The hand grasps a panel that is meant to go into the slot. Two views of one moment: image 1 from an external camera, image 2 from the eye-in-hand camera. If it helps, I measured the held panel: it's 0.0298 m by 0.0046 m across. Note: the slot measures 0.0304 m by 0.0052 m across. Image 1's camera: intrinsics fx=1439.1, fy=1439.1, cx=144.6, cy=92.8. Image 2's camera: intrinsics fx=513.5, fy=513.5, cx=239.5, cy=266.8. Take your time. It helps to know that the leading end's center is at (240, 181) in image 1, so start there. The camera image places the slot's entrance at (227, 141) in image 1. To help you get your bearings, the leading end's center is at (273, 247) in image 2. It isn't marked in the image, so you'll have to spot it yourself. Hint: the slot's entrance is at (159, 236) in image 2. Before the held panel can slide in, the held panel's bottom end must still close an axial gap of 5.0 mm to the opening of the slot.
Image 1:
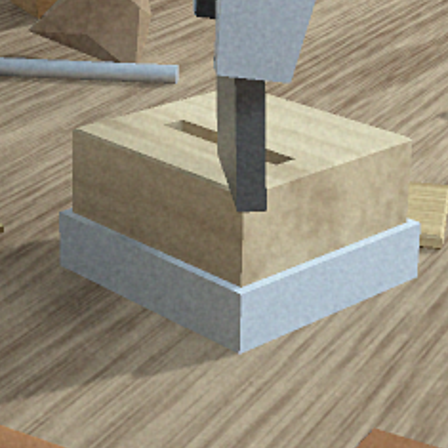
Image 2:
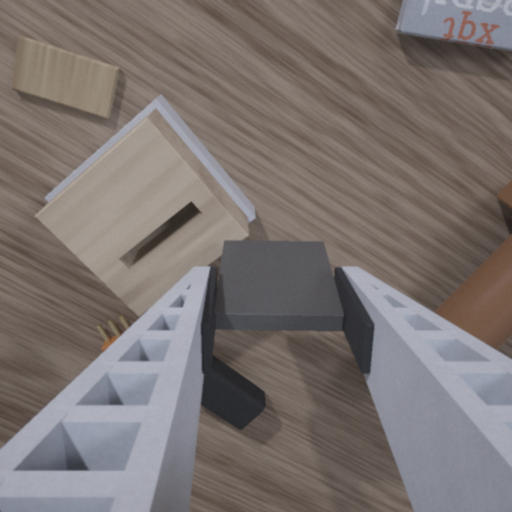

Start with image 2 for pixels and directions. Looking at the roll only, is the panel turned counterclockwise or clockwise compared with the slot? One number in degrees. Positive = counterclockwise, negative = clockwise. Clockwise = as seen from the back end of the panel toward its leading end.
-39

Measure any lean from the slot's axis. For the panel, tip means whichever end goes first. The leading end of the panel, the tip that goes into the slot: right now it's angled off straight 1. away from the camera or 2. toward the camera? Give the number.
2
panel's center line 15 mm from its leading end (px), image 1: (239, 94)
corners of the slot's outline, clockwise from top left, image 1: (163, 124), (182, 119), (295, 158), (276, 165)
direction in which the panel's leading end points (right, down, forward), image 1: [0.03, 0.96, 0.26]
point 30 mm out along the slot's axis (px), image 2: (144, 280)
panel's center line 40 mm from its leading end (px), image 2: (278, 321)
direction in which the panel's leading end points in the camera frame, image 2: [0.03, -0.46, 0.89]
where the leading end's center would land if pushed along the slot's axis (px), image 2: (272, 241)
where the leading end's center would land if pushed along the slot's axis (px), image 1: (239, 209)
